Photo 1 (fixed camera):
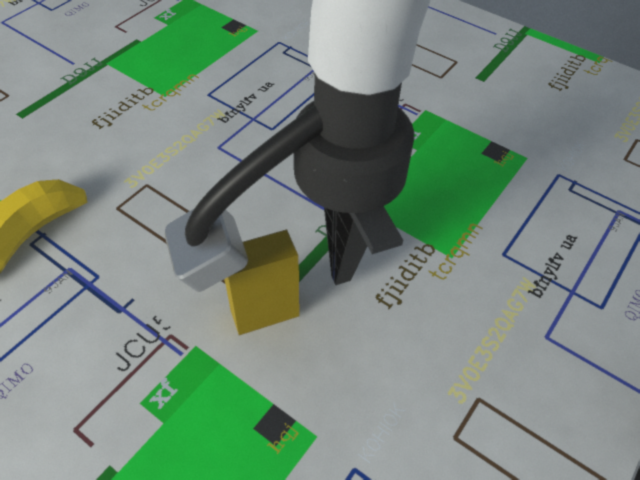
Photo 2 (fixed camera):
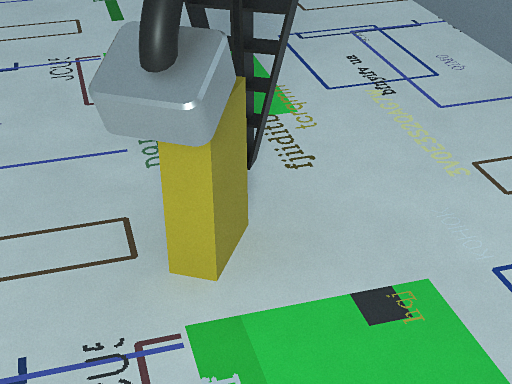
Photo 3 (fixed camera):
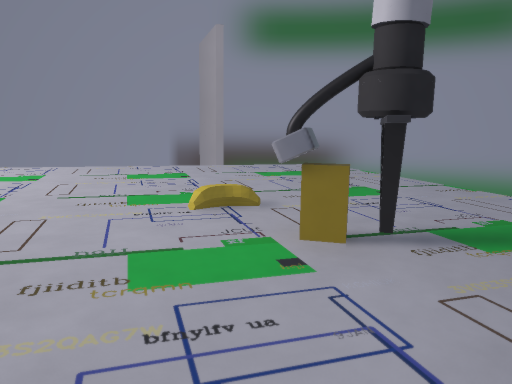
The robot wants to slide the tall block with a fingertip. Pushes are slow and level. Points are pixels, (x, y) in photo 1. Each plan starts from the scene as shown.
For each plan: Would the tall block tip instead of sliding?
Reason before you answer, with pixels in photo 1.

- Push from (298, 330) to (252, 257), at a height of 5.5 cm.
Center of mass: (261, 284)
The push is 5.5 cm up, and the edge of the base is 1.2 cm past the center of mass.
Tipping takes table friction over about 0.2, and most tables have more.
Answer: Yes

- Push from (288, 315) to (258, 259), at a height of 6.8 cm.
Center of mass: (261, 284)
The push is 6.8 cm up, and the edge of the base is 1.1 cm past the center of mass.
Tipping takes table friction over about 0.2, and most tables have more.
Answer: Yes
